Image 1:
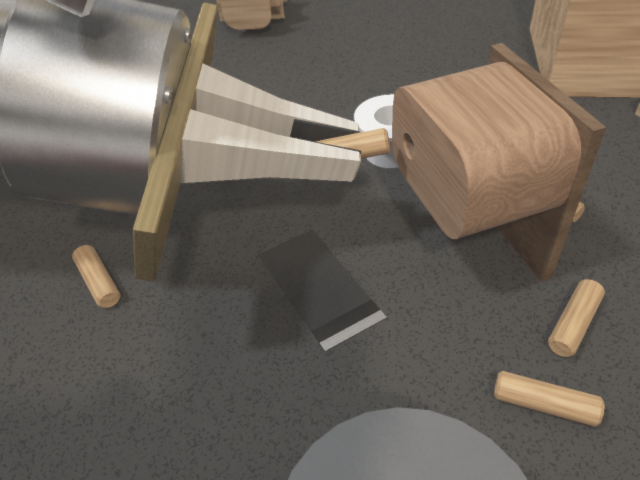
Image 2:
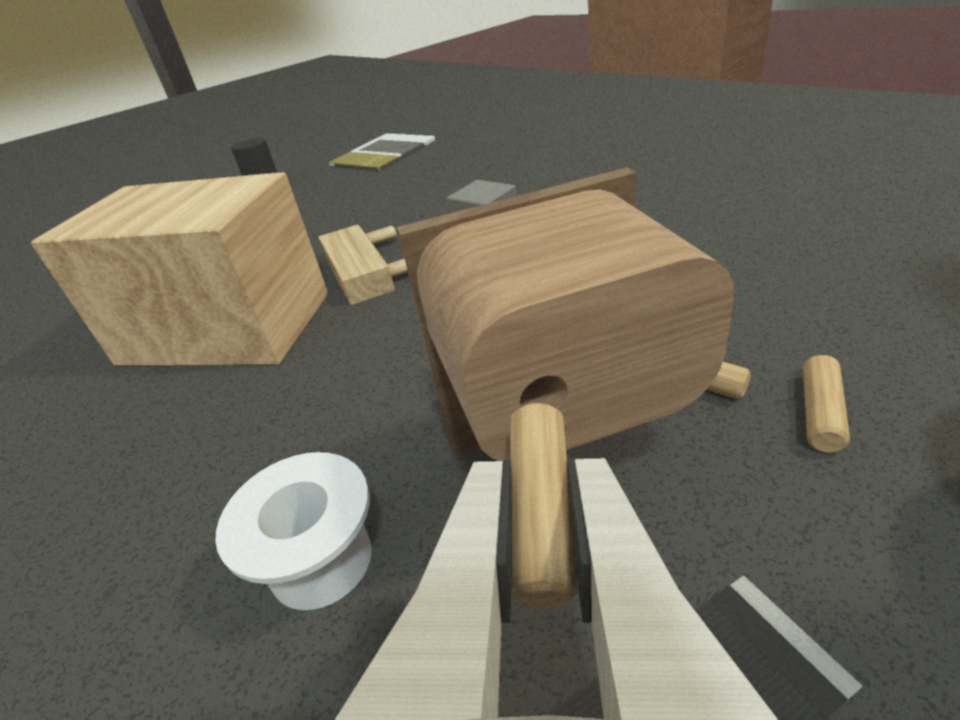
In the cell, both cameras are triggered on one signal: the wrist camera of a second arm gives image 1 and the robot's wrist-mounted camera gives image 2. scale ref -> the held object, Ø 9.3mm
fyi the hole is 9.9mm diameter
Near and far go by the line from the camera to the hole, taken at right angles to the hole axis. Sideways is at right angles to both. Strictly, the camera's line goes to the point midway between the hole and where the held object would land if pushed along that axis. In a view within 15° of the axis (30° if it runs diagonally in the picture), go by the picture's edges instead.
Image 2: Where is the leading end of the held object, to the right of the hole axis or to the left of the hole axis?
left

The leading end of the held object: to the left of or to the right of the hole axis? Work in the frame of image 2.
left

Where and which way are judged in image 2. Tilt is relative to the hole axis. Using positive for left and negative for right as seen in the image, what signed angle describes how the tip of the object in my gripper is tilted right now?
-23°

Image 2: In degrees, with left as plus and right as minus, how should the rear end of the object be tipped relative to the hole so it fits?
-23°

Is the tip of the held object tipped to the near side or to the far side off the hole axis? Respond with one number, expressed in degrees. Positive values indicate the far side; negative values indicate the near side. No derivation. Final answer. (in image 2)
-4

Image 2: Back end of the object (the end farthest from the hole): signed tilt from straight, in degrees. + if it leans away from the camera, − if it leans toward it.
4°

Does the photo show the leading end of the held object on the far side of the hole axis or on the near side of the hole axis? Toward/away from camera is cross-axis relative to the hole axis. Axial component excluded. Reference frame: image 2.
near side
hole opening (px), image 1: (408,146)
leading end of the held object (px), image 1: (388,140)
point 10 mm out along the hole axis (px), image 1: (383,153)
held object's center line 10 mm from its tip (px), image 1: (361,145)
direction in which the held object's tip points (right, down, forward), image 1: [0.96, -0.16, -0.21]
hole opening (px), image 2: (543,396)
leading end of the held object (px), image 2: (536,415)
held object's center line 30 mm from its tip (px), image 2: (544,587)
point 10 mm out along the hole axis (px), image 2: (565,430)
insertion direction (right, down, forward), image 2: [-0.30, -0.55, 0.78]
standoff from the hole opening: 6 mm
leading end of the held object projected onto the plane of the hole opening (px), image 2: (524,394)
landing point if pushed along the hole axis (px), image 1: (404,135)

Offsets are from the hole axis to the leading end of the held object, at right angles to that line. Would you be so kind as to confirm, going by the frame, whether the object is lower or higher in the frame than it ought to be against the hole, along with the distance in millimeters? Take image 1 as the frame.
Higher, 4 mm
